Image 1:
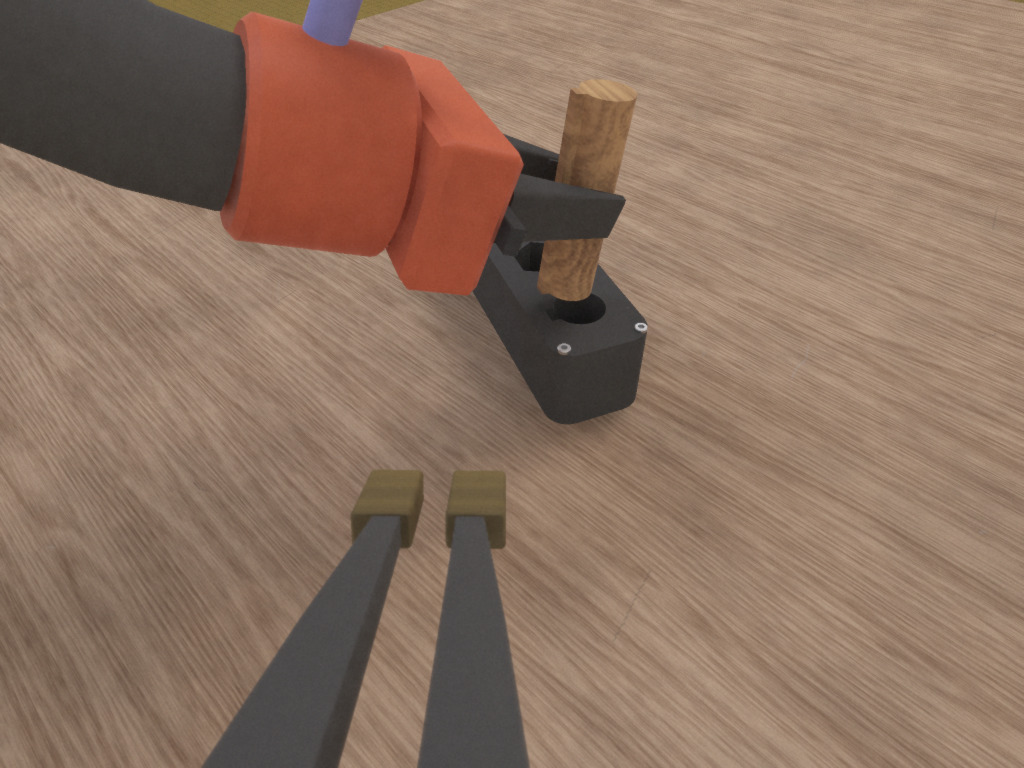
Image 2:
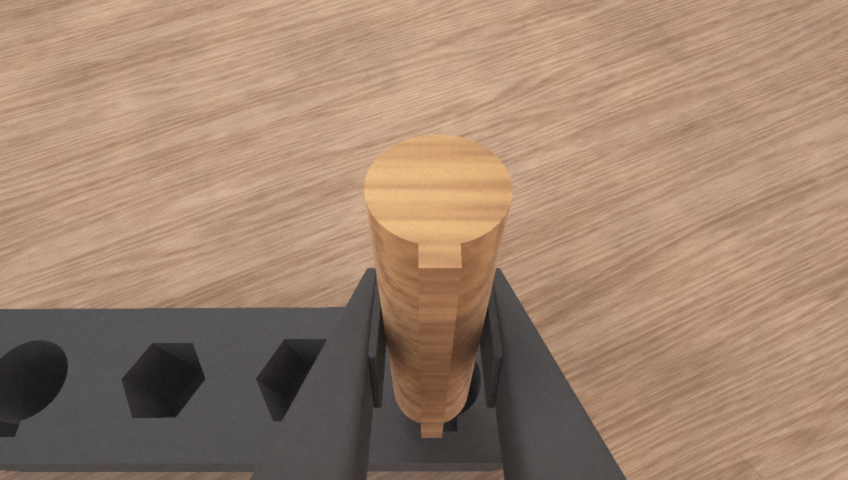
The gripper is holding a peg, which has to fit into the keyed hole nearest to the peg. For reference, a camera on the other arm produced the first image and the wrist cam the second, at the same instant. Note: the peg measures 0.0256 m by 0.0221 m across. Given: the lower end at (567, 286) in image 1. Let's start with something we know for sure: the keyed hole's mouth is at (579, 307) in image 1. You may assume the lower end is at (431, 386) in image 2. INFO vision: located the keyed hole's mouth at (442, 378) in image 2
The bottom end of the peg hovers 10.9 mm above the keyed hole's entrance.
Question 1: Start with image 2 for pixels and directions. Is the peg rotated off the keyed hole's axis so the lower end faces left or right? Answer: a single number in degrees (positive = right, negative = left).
-1

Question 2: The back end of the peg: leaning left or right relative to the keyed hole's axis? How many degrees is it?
1° right

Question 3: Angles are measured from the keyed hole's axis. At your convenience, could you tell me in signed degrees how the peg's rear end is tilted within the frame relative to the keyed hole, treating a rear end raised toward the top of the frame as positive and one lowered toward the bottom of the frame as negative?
+7°

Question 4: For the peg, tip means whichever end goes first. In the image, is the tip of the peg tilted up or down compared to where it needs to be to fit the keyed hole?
down

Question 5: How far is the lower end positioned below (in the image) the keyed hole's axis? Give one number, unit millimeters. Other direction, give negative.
5.0

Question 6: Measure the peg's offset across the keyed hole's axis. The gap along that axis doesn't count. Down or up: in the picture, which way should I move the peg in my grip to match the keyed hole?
up

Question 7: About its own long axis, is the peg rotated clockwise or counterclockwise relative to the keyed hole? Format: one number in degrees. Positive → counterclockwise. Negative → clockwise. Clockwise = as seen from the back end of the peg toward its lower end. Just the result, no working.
0

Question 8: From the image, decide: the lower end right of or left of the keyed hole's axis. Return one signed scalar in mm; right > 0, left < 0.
-3.6
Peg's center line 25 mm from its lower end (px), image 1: (577, 239)
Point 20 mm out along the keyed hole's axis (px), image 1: (582, 272)
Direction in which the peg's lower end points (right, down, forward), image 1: [-0.11, 0.73, 0.68]
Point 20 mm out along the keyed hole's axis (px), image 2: (443, 362)
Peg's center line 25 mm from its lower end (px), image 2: (432, 354)
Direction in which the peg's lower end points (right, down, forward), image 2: [0.00, 0.58, 0.81]
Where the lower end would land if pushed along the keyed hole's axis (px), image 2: (431, 394)
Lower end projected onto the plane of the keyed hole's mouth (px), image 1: (566, 305)

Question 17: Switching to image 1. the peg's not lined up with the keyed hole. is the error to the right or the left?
to the left

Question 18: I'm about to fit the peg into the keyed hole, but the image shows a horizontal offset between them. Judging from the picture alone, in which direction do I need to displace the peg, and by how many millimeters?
Right, 6.1 mm.
